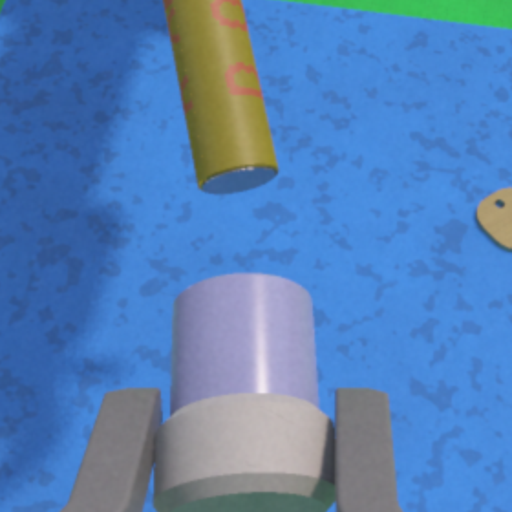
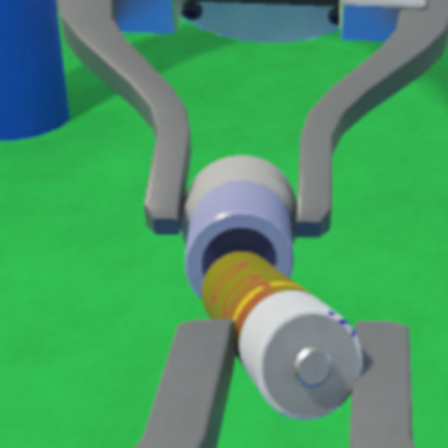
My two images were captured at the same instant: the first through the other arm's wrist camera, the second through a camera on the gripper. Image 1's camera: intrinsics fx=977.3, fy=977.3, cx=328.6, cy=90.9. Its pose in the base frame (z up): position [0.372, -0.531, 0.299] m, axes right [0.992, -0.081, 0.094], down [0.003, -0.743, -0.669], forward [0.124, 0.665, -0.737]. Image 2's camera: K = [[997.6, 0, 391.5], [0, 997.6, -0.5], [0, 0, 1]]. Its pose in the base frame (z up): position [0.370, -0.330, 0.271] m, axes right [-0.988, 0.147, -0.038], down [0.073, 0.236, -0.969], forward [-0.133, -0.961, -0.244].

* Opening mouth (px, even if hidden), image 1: [242, 303]
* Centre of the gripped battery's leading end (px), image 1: [239, 181]
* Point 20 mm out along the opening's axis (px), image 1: [239, 163]
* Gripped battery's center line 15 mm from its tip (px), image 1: [217, 75]
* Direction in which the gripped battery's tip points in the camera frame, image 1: [0.22, 0.91, -0.35]
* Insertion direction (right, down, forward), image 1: [0.07, 0.79, -0.61]
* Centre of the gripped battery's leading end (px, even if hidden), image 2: [239, 290]
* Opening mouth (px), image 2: [239, 263]
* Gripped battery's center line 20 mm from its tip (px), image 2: [265, 317]
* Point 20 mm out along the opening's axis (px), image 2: [238, 325]
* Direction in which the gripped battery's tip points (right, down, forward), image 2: [-0.30, 0.11, 0.95]
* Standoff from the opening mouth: 15 mm
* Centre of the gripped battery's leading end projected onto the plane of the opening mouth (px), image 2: [239, 245]
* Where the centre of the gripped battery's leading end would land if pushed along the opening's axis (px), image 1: [241, 293]
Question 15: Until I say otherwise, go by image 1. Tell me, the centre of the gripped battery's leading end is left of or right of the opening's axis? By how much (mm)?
0 mm
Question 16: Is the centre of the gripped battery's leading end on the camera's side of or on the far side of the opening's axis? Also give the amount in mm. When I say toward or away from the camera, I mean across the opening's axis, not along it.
3 mm to the camera's side
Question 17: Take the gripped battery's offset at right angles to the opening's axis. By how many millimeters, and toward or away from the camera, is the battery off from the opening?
3 mm toward the camera.
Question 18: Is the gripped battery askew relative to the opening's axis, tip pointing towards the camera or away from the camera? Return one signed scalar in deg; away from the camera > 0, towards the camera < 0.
15.4
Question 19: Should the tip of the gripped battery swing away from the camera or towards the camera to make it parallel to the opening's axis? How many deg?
15.4° towards
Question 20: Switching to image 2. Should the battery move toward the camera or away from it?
away
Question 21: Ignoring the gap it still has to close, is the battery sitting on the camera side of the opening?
Yes
